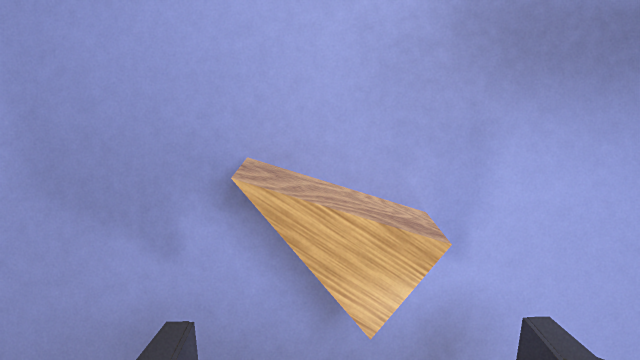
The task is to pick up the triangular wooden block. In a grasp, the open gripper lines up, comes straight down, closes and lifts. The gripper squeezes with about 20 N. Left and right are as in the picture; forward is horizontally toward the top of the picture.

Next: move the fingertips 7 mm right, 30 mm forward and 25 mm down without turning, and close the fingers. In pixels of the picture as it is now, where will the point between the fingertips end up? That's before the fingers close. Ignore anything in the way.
[374, 212]

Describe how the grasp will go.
It's held firmly, and lifts cleanly.

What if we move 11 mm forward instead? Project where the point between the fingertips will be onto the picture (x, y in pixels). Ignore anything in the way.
[359, 313]
